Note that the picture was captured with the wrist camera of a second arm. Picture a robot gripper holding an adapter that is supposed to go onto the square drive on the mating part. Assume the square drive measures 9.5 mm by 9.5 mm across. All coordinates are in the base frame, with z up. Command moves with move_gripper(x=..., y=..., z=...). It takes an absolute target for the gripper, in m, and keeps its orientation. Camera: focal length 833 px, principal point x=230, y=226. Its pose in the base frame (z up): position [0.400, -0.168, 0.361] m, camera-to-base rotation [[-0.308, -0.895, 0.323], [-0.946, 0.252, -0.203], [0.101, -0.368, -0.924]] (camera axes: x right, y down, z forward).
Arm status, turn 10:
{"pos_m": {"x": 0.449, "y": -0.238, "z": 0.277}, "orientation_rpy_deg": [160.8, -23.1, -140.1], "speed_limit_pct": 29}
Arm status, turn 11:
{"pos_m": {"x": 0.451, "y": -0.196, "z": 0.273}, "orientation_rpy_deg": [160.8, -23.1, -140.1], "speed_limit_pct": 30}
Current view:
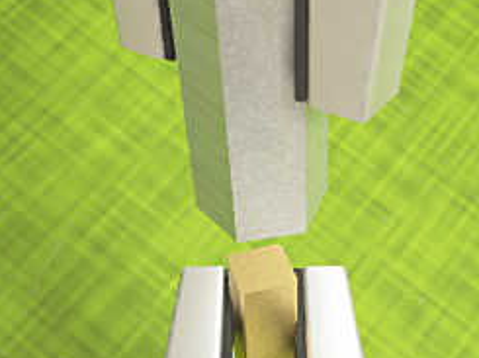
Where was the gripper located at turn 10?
{"x": 0.449, "y": -0.238, "z": 0.277}
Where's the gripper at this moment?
{"x": 0.451, "y": -0.196, "z": 0.273}
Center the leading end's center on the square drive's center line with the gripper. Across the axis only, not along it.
move_gripper(x=0.454, y=-0.197, z=0.271)
